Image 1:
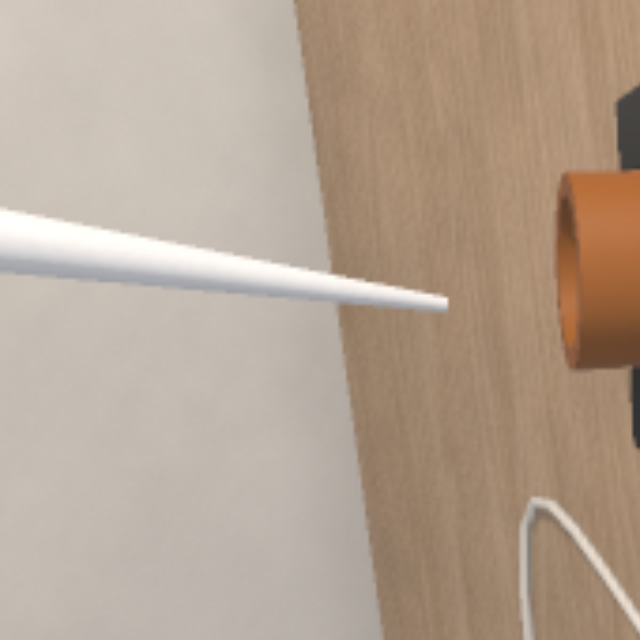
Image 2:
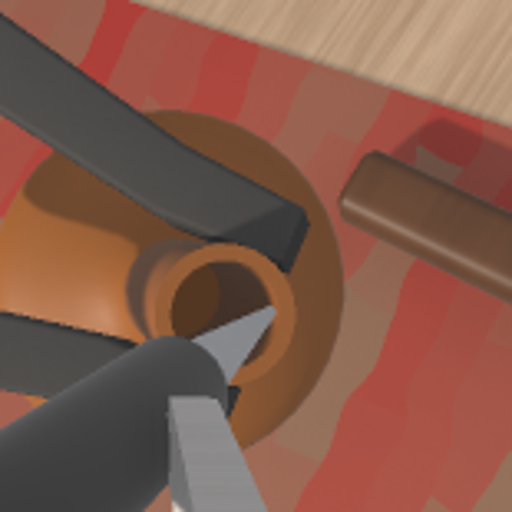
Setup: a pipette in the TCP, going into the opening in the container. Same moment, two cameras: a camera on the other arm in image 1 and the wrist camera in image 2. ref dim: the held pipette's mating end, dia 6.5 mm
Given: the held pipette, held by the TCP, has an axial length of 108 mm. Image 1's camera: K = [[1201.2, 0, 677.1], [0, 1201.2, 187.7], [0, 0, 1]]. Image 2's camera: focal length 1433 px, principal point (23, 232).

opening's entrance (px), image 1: (567, 271)
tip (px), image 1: (446, 304)
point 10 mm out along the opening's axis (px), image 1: (451, 276)
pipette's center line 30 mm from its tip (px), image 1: (70, 250)
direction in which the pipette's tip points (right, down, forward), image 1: [0.88, 0.18, 0.44]
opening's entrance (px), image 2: (225, 314)
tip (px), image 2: (270, 311)
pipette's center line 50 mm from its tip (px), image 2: (180, 385)
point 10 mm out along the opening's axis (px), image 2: (237, 320)
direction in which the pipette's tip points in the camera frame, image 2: [0.31, -0.07, 0.95]
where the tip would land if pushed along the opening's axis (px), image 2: (255, 306)
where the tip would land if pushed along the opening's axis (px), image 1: (564, 299)

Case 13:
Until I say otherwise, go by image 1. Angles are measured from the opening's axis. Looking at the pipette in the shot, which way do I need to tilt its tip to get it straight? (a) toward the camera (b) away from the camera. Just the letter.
a

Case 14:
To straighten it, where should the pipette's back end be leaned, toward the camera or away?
It should be leaned away from the camera.

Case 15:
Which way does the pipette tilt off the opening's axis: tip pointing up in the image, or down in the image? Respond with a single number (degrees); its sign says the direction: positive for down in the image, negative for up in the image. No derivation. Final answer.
11

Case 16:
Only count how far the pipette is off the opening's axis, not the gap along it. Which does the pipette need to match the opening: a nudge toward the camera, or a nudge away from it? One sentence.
It needs a nudge toward the camera.

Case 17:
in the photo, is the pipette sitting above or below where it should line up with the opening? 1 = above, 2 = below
2

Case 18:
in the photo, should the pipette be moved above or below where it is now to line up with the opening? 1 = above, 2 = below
1

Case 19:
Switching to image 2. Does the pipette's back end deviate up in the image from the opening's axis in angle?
no
